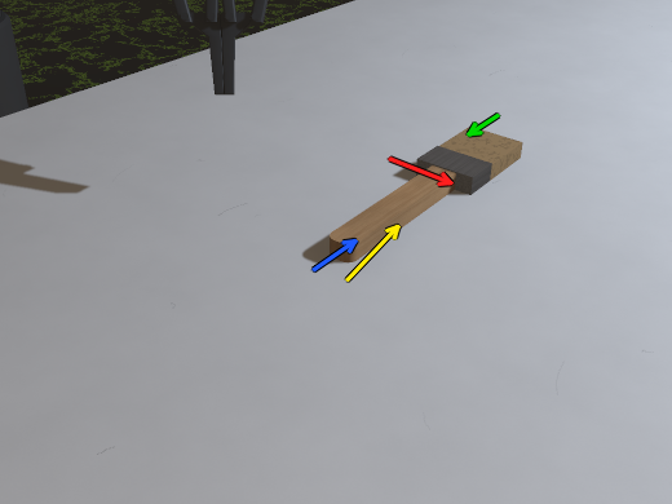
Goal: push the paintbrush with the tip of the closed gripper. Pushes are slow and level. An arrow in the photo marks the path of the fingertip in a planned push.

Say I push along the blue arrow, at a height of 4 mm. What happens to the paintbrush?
It slides along with almost no turn.
